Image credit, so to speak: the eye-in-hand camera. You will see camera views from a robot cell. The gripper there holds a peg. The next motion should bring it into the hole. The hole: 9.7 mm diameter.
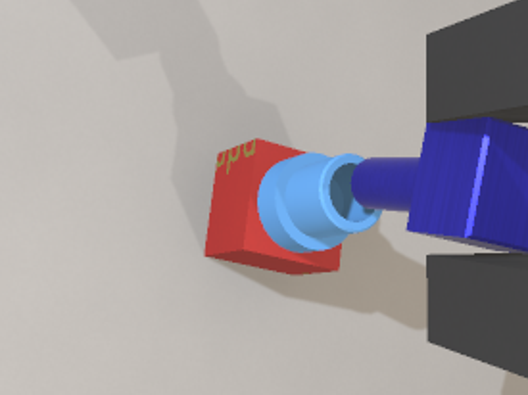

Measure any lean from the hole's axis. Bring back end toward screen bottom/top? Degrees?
Toward screen top, 9°
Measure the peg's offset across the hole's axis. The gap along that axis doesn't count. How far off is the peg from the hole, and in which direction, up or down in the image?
0.8 mm up
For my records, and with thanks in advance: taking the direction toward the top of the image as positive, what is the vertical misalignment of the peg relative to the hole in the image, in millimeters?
+0.8 mm
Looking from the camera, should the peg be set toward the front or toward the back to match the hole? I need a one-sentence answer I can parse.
It should be set toward the front.
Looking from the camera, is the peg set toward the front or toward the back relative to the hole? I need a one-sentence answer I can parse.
It is set toward the back.
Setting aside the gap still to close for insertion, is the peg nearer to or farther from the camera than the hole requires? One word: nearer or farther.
farther
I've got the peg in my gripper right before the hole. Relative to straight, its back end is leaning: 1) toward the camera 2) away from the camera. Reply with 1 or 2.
1
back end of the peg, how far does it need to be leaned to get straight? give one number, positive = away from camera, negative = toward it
+6°
